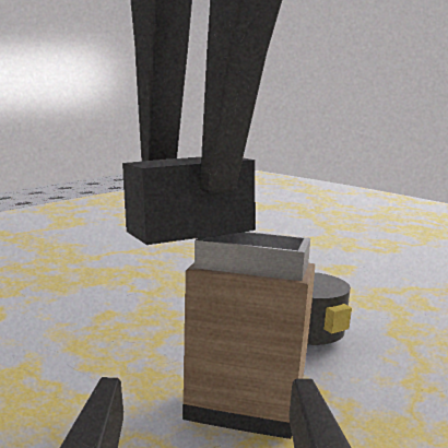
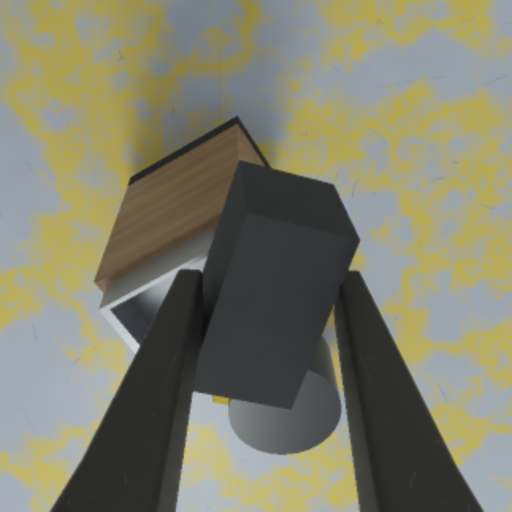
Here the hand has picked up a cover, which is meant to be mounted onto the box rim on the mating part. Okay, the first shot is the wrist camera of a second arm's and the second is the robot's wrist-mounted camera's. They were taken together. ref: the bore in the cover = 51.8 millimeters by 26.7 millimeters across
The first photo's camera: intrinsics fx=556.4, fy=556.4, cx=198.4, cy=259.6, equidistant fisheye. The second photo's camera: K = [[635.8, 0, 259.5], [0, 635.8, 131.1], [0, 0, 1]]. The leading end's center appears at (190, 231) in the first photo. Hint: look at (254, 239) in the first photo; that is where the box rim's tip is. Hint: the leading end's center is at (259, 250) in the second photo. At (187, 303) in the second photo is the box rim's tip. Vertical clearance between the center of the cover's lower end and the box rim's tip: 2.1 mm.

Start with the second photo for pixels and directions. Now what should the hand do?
Swing the cover's back end 3° left, pivoting on its leading end. Turn it 42° clockwise, as seen from its back end. Move the cover 21.9 mm left and 21.7 mm away from the camera. Then slide it straight on.

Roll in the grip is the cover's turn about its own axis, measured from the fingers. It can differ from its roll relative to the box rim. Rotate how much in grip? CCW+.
+18°

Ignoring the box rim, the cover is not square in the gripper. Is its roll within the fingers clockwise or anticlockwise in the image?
Clockwise

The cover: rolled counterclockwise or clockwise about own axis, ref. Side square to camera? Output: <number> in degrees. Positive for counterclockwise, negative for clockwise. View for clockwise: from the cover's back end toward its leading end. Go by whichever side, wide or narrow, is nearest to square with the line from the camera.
-26
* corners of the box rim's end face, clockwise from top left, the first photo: (194, 240), (210, 227), (310, 238), (304, 252)
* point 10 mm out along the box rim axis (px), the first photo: (255, 218)
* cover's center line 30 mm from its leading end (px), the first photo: (188, 168)
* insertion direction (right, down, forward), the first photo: [-0.03, 0.95, 0.30]
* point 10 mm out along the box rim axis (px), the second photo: (185, 323)
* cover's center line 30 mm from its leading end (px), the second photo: (269, 309)
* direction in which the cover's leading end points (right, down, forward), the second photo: [-0.09, -0.34, 0.94]
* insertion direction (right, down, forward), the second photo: [-0.03, -0.36, 0.93]
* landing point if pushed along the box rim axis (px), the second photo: (258, 246)
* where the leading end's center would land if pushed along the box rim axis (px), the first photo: (190, 235)

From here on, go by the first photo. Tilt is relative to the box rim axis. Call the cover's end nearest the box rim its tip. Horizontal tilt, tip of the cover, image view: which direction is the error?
Right

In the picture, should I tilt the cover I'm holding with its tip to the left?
Yes

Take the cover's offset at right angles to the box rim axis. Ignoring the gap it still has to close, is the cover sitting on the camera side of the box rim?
No
